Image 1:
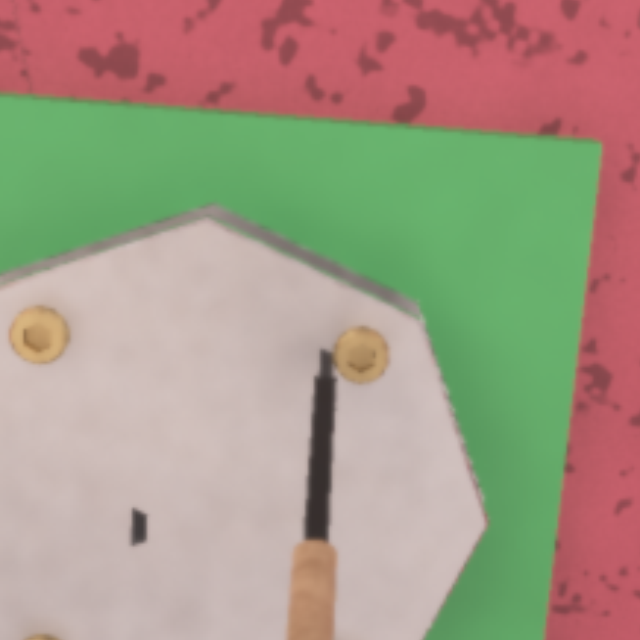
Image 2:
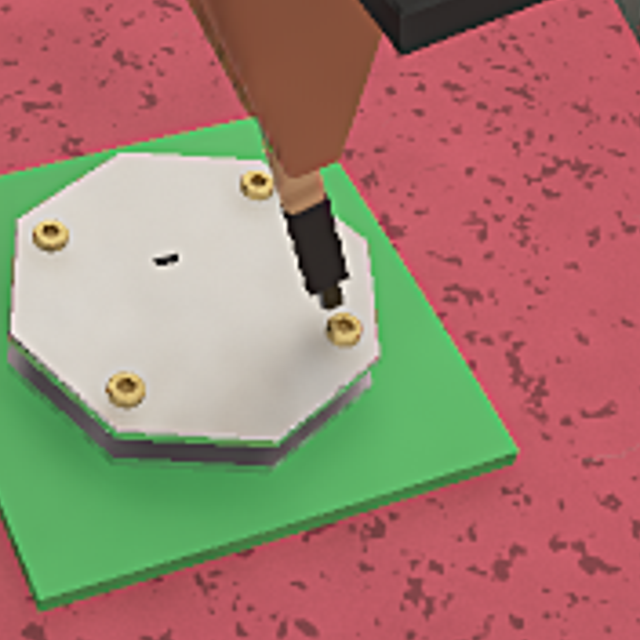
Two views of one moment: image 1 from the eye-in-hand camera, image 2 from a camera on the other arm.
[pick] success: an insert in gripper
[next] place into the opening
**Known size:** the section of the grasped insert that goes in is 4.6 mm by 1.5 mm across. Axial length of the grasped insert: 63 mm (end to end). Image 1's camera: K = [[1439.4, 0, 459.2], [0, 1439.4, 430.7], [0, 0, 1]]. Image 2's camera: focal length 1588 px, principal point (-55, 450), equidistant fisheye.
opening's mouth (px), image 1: (139, 527)
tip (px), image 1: (326, 361)
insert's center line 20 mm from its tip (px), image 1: (319, 475)
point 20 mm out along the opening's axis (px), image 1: (114, 600)
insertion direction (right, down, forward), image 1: [-0.08, -0.33, 0.94]
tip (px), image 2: (334, 306)
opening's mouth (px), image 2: (166, 260)
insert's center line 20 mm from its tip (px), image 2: (316, 244)
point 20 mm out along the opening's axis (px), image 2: (176, 184)
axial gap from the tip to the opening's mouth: 3 mm
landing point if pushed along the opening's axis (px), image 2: (331, 316)
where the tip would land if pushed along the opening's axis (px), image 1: (327, 354)
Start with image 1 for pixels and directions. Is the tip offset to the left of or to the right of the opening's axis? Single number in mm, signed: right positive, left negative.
17
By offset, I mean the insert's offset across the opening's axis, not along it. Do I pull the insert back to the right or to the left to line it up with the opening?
left
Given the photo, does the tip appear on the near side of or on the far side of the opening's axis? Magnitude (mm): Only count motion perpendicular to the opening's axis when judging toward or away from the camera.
near side, 26 mm
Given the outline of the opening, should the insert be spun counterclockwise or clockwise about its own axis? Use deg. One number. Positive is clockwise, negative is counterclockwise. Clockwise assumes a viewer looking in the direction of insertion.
0.0
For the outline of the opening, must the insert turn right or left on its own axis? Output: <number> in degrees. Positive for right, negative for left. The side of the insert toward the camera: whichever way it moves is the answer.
0.0
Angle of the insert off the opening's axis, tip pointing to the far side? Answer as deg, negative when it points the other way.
-20.1
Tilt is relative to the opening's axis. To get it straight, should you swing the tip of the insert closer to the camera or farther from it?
farther
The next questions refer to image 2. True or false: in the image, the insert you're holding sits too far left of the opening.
False
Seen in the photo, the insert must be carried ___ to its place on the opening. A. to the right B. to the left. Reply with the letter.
B
